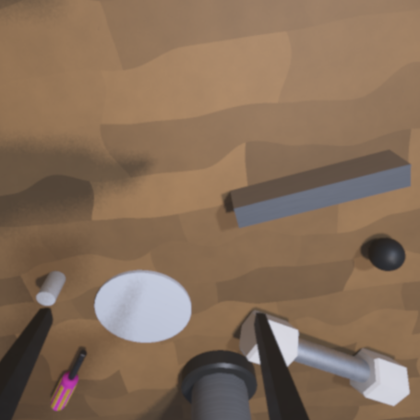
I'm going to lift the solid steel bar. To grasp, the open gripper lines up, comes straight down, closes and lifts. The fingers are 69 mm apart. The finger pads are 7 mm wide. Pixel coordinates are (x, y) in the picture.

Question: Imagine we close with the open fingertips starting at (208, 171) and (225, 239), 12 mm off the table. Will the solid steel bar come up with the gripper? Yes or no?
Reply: No
